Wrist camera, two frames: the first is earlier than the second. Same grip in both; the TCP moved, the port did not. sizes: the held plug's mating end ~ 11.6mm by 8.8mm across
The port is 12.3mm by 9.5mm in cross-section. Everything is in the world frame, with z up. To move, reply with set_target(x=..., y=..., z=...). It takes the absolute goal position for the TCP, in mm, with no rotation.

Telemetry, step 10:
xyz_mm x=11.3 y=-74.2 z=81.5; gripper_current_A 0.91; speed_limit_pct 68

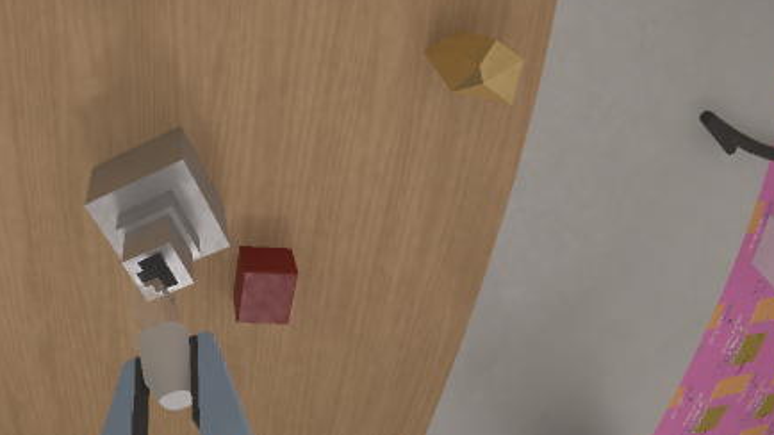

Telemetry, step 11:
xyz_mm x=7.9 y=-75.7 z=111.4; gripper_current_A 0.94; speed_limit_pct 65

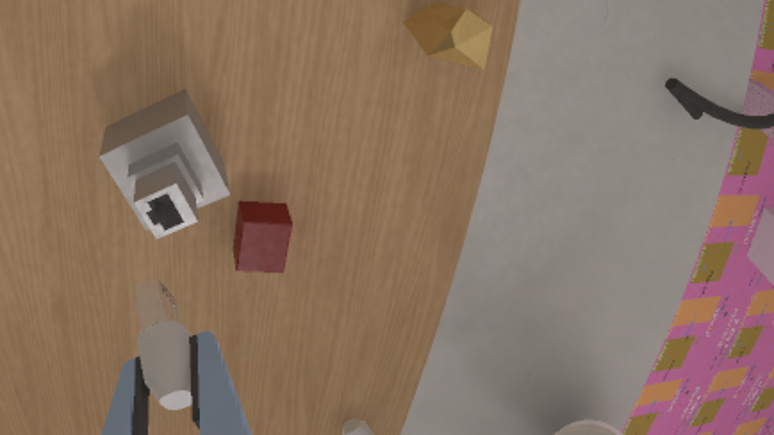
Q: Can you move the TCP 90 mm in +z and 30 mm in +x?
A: set_target(x=37.9, y=-75.7, z=201.4)
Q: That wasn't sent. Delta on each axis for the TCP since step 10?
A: x=-3.4 y=-1.5 z=29.9
